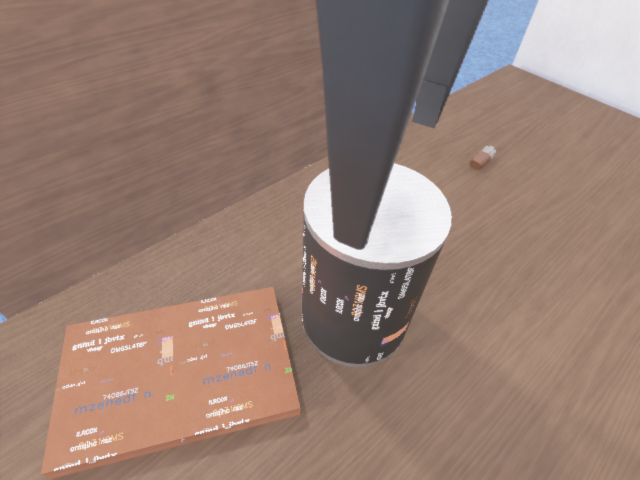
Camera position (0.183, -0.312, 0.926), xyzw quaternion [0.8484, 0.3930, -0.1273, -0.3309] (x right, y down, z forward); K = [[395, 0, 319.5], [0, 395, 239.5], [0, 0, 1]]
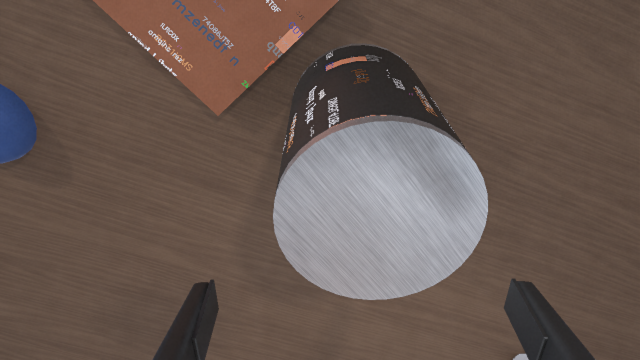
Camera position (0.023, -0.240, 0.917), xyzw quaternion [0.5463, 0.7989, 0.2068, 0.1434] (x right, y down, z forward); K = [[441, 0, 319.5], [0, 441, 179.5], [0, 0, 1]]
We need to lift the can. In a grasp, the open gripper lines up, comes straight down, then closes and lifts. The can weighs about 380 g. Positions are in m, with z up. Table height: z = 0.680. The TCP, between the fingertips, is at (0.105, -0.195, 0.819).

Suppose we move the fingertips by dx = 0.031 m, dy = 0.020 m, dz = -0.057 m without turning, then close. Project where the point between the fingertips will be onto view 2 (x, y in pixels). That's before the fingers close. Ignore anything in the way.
(365, 263)

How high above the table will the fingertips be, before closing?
0.082 m

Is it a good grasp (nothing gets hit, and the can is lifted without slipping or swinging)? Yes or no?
No

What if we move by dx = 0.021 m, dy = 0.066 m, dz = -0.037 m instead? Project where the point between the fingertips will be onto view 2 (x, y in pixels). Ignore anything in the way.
(478, 308)

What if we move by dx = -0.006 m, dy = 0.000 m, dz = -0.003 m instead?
(369, 272)

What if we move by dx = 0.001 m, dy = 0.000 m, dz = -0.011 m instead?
(358, 269)

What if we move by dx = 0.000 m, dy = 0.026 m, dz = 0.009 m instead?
(446, 340)
